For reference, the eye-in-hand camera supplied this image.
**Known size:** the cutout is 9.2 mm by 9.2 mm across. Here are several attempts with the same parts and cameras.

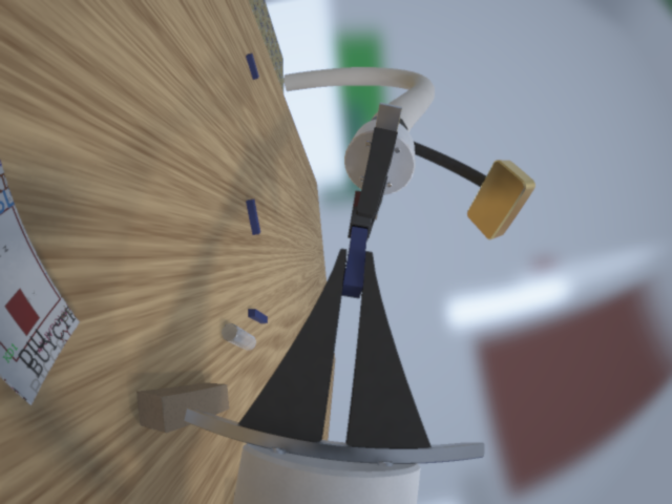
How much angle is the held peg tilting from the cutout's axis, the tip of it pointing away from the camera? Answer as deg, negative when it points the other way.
0

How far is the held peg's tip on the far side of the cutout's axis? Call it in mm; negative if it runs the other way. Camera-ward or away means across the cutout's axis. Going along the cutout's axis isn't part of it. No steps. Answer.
0.1

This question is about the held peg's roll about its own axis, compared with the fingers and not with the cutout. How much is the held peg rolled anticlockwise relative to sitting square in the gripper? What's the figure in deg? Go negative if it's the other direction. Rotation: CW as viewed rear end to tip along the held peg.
-5
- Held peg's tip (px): [358, 233]
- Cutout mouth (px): [359, 232]
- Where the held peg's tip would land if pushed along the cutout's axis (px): [359, 232]
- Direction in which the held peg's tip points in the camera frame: [0.13, -0.67, 0.73]

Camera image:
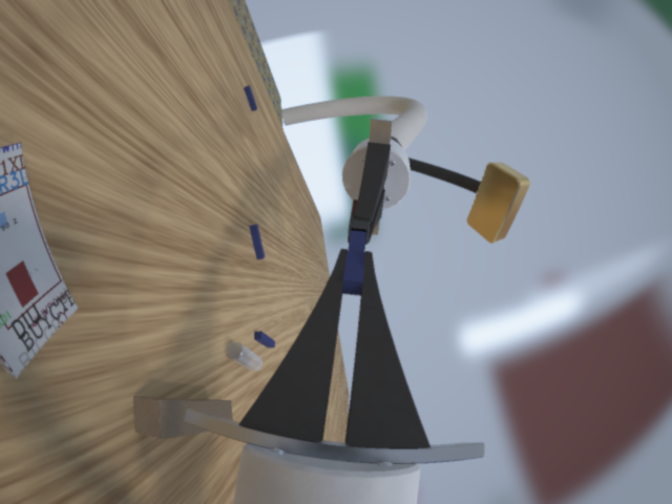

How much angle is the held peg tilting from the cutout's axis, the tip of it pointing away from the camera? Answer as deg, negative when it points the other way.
0

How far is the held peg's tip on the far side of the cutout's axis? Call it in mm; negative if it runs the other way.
0.1

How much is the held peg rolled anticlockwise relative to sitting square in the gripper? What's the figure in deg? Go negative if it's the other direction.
0
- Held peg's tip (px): [357, 237]
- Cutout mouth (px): [358, 235]
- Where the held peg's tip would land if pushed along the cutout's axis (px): [357, 235]
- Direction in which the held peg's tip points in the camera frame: [0.11, -0.57, 0.81]

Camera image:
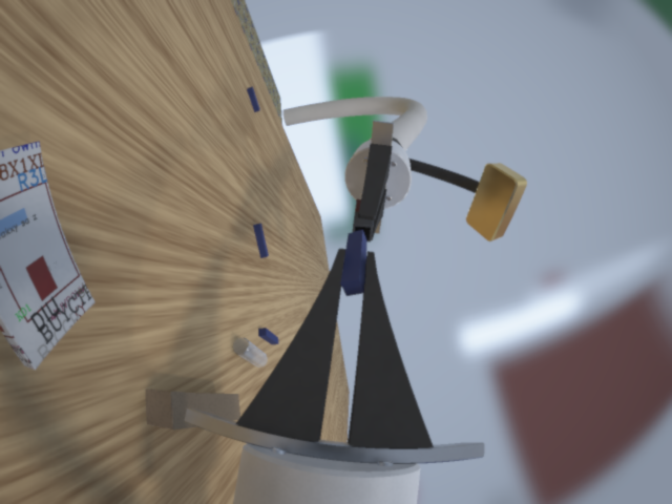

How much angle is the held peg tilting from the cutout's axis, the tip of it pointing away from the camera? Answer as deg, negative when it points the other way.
0

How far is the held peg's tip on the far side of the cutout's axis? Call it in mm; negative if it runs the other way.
-2.5

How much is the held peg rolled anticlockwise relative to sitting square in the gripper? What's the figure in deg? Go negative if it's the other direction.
22
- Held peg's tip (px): [357, 237]
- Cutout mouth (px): [362, 233]
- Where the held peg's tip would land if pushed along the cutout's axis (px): [358, 229]
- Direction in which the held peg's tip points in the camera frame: [0.11, -0.57, 0.81]

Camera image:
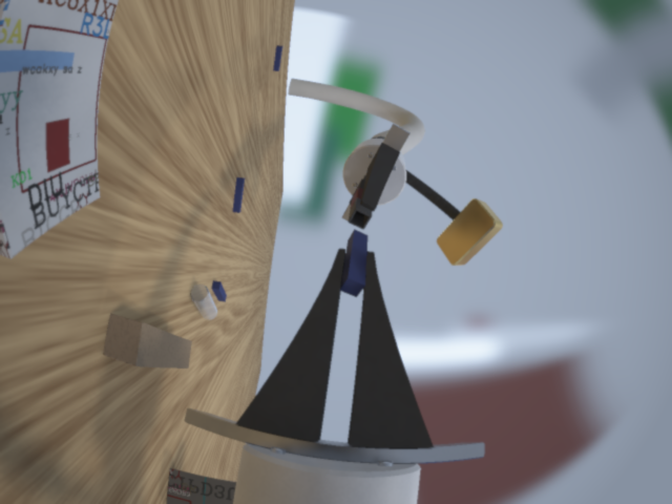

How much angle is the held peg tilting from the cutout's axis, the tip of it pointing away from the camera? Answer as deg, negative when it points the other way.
0

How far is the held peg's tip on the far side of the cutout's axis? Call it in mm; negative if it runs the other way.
-0.1

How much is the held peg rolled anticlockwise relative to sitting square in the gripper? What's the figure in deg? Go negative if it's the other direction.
-22
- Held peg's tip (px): [357, 237]
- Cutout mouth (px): [359, 219]
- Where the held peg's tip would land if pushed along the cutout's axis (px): [359, 219]
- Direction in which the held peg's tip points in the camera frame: [0.11, -0.57, 0.81]
